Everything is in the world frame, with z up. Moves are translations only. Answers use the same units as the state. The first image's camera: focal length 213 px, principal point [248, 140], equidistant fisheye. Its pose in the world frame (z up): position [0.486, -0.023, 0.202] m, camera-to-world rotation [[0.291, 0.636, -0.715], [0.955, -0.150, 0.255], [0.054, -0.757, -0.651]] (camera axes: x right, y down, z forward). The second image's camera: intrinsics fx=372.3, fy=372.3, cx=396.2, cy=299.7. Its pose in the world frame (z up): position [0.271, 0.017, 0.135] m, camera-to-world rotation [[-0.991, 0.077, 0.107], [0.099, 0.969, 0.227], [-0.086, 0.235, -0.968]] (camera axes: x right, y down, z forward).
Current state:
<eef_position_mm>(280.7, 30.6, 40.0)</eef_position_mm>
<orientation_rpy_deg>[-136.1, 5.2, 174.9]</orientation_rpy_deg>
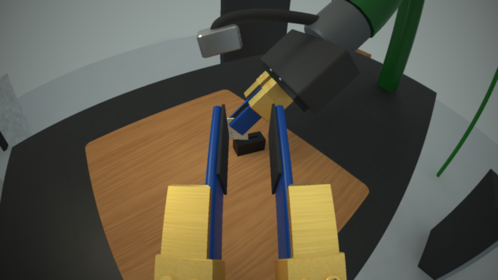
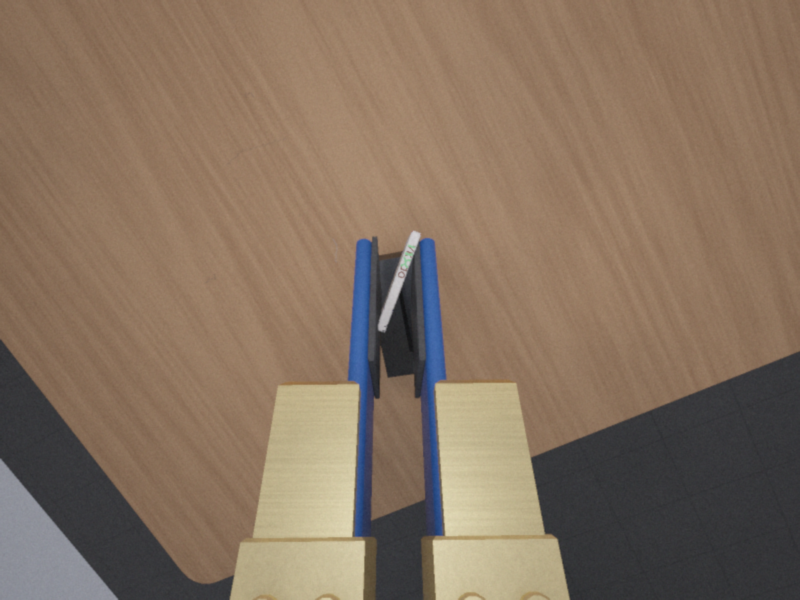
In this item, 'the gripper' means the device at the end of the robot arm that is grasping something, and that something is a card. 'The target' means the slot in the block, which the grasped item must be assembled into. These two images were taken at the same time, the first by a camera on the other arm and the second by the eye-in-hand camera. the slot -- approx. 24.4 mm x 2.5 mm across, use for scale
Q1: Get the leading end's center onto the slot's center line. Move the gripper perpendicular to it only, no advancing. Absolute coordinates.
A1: (279.3, 44.7, 40.0)

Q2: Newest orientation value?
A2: [-136.1, 5.2, 174.9]

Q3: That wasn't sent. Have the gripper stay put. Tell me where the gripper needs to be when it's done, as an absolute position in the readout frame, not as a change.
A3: (280.7, 30.6, 40.0)
